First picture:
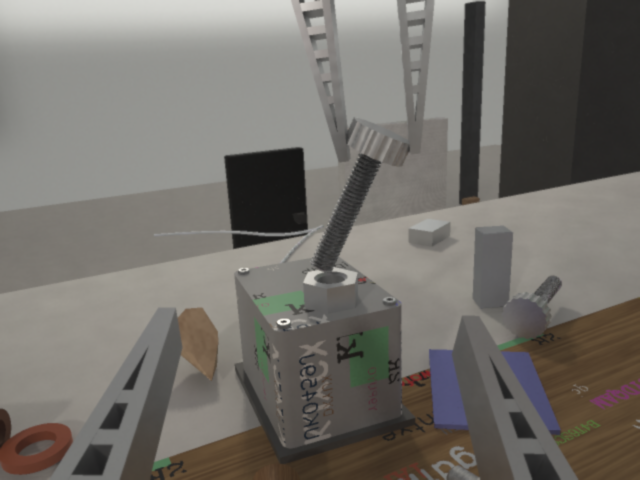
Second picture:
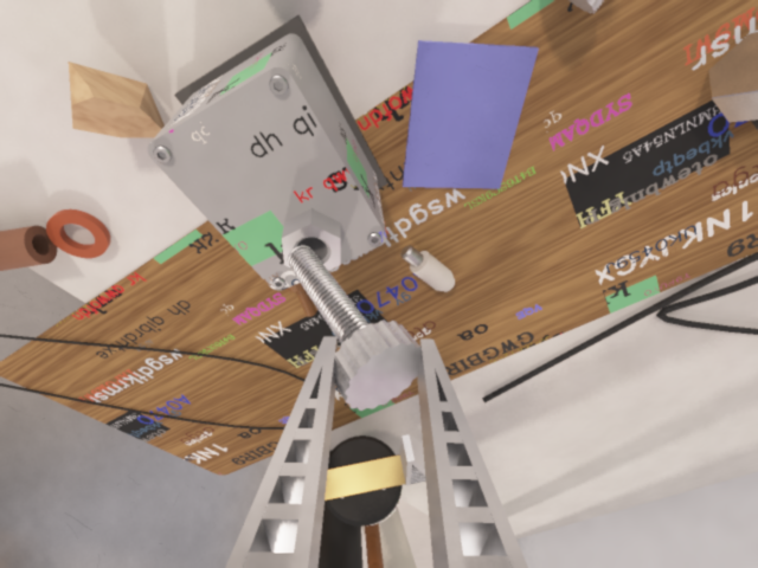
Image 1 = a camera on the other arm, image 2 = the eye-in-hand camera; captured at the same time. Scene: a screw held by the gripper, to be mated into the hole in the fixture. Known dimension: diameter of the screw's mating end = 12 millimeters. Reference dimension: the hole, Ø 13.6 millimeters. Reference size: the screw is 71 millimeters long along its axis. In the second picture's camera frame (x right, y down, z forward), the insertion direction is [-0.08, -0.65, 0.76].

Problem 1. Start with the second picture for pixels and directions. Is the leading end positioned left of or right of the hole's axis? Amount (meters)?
left, 0.0048 m
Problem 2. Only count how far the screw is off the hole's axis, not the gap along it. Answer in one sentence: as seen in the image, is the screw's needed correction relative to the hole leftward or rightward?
Its needed correction is rightward.
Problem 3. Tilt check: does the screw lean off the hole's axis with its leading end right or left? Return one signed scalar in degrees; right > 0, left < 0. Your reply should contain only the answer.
-25.2
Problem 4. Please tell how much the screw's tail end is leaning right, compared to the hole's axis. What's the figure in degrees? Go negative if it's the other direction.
25.2
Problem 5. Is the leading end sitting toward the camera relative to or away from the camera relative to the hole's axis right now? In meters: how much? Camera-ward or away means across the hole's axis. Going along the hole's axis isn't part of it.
toward, 0.0005 m
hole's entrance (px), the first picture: [330, 277]
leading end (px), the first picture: [321, 266]
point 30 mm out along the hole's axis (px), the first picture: [328, 217]
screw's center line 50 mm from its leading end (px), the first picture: [363, 173]
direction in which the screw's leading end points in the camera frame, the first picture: [-0.39, 0.86, 0.32]
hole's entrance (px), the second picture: [312, 252]
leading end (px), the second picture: [300, 256]
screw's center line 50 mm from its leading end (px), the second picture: [354, 333]
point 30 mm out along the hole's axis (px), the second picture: [308, 298]
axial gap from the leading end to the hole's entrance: 0.0051 m
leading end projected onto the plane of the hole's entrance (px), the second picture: [300, 249]
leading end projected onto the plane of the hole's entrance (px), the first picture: [321, 276]
